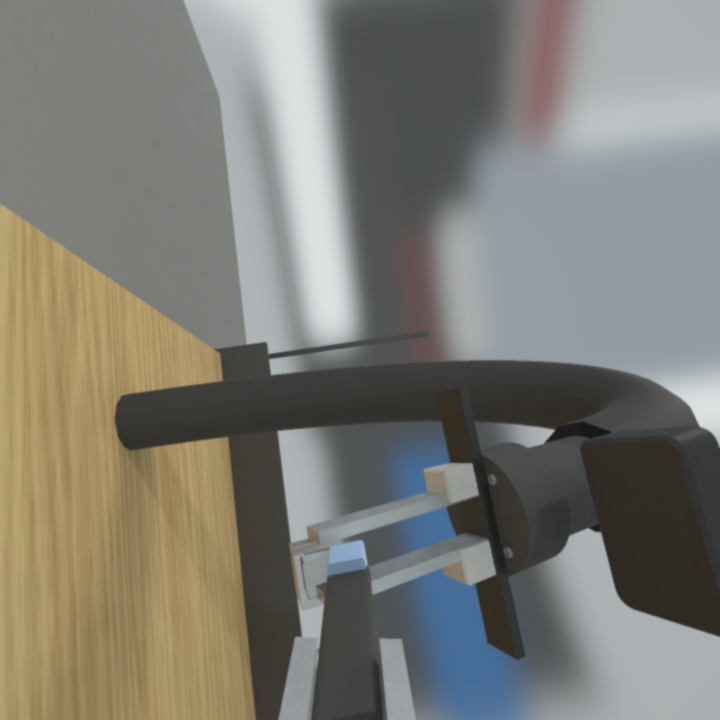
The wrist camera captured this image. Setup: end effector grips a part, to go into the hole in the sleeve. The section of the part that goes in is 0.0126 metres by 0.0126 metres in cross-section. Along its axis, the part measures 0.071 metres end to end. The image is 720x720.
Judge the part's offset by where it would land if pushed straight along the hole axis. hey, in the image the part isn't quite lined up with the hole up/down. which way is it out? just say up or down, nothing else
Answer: up
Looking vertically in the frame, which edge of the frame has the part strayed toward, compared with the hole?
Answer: The top edge
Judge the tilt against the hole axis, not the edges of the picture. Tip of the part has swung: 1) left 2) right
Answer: 2
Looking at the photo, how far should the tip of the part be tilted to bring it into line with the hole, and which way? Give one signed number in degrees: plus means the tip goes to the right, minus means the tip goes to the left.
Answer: -12.5°
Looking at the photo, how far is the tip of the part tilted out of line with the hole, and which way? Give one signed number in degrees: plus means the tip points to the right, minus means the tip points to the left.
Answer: 12.5°
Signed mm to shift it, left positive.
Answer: 7.2 mm
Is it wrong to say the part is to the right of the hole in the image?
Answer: No
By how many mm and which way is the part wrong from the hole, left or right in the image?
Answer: 7.2 mm right
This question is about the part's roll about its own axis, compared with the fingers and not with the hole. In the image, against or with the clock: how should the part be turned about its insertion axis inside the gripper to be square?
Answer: with the clock
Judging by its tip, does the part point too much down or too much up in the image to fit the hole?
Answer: up
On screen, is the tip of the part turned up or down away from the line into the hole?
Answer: up
